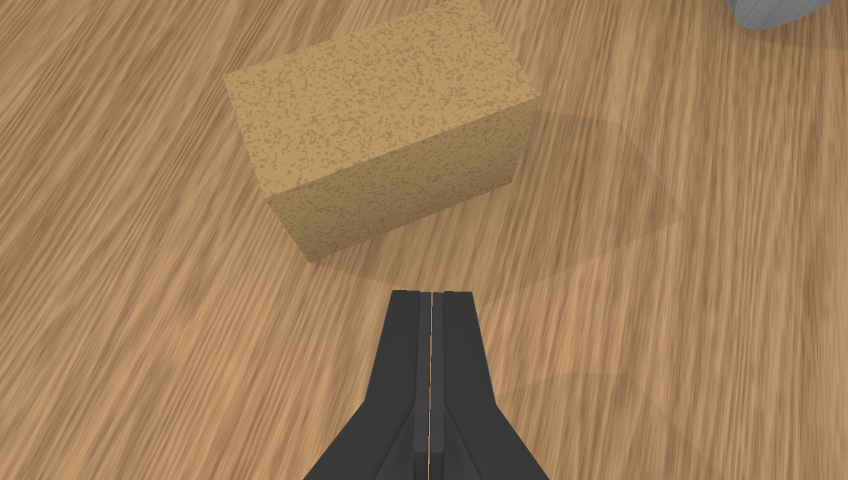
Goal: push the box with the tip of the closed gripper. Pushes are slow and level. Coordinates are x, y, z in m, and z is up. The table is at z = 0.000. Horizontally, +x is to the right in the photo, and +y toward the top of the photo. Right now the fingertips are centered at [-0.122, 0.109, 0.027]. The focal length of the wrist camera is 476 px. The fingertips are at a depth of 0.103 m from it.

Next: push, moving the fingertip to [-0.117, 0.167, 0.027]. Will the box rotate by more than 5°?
Yes.

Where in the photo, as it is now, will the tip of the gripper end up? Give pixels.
[449, 110]

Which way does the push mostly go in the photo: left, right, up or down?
up

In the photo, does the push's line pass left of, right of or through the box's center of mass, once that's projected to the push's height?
Right of it
